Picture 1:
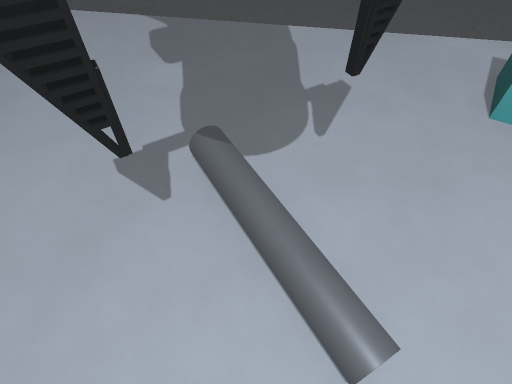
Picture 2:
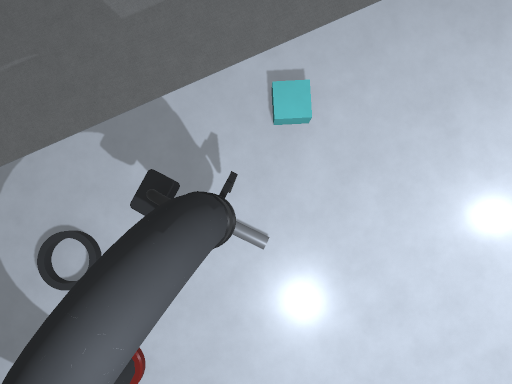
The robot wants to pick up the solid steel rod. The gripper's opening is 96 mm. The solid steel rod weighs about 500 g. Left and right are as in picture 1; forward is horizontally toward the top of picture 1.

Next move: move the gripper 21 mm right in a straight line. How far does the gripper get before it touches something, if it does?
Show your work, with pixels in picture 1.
Path of the gripper's tip: (252, 107) to (307, 107)
Height above the table: 72 mm to 72 mm
Nothing is in the way.
Answer: All the way
